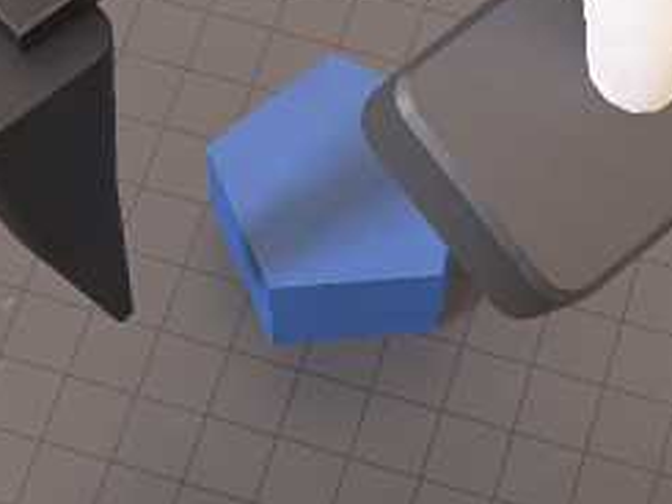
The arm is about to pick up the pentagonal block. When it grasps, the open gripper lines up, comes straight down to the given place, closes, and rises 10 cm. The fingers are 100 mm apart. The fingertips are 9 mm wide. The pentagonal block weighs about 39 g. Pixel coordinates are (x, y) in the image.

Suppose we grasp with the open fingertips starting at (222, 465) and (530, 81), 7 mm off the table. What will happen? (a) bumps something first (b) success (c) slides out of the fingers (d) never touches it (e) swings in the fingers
b
